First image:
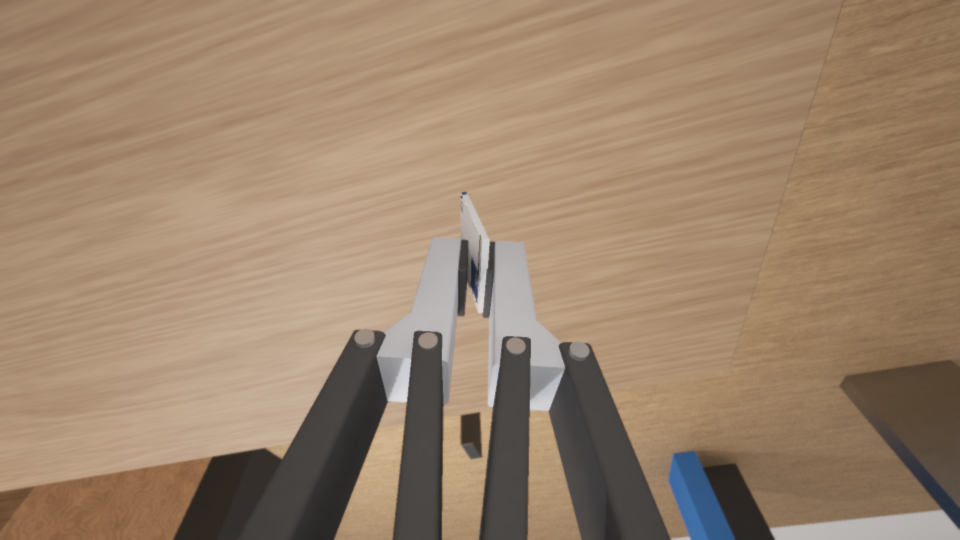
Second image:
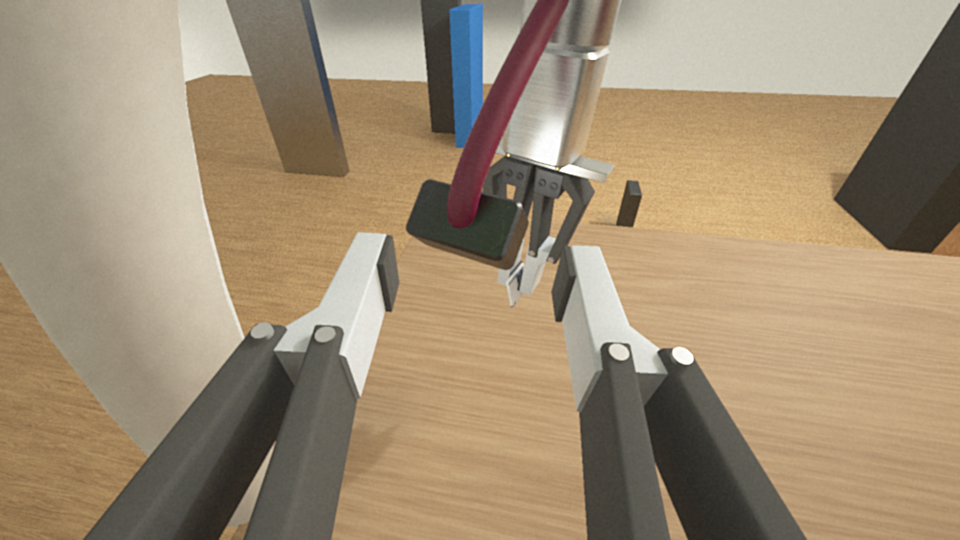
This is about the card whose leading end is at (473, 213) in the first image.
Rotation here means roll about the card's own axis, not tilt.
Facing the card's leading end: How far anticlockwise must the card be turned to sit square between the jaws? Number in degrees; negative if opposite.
-19
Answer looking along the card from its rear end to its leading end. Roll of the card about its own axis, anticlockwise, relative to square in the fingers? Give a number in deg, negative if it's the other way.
-19
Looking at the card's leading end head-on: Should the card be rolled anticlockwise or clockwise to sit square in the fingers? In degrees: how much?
Clockwise, 19°
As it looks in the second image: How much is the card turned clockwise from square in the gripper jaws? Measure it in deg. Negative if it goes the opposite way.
-19
